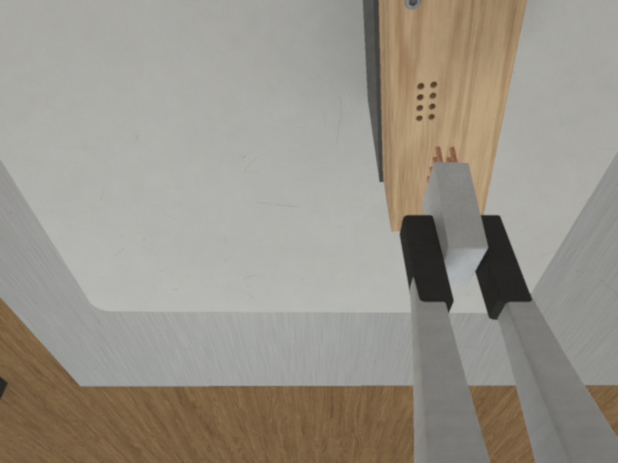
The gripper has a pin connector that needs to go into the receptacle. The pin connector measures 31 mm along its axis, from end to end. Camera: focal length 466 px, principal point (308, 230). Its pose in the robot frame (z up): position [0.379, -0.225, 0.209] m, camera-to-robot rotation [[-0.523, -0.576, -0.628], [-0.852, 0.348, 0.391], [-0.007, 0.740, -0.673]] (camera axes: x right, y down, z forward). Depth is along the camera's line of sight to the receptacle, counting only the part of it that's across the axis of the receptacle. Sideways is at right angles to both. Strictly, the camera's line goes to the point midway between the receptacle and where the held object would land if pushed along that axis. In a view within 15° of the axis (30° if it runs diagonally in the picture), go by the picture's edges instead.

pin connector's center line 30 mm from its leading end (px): (458, 262)
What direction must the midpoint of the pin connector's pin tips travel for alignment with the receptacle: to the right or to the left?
right
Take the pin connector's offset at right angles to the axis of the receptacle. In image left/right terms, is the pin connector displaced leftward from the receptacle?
Yes
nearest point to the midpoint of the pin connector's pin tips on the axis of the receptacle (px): (441, 153)
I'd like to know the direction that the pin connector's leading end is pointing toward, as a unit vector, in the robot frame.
[0.07, -0.08, -0.99]
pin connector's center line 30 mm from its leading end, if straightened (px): (466, 254)
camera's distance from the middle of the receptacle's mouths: 14.2 cm
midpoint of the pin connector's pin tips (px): (440, 163)
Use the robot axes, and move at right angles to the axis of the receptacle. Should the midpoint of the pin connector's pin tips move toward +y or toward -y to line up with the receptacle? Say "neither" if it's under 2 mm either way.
neither
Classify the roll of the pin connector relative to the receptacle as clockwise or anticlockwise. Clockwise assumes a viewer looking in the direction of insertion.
clockwise
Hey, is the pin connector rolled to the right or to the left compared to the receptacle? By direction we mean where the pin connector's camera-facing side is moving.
right
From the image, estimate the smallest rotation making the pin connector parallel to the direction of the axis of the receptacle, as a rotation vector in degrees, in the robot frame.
[5, 4, 0]
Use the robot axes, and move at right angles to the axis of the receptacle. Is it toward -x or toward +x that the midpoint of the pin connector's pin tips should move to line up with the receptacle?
+x
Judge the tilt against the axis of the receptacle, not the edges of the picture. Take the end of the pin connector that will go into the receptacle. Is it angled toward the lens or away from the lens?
Toward the lens
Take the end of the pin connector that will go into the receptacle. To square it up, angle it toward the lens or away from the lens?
Away from the lens
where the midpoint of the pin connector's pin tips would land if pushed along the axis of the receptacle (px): (425, 111)
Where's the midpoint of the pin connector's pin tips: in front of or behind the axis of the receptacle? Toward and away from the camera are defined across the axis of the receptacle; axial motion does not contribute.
behind
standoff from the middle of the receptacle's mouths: 23.3 mm
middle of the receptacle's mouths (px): (426, 102)
